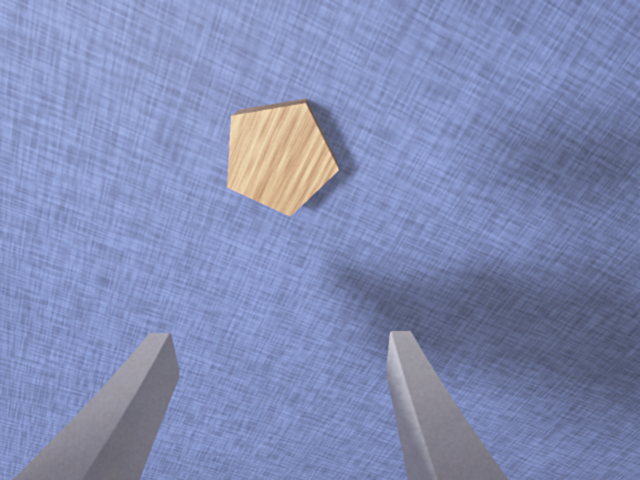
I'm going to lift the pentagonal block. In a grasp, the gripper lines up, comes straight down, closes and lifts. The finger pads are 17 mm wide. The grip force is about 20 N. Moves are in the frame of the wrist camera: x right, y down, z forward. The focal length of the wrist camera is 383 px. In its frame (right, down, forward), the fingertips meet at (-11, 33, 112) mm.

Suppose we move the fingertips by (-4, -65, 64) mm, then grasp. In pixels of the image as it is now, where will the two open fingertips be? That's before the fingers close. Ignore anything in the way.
(219, 169) and (354, 169)

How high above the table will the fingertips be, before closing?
11 mm

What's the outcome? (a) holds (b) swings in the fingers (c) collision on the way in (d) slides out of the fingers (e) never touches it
a

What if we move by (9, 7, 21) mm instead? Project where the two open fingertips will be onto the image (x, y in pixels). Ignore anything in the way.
(223, 356) and (402, 355)

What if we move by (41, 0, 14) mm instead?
(316, 341) and (505, 339)

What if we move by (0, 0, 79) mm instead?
(235, 306) and (359, 305)

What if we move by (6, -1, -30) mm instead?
(152, 389) and (442, 387)
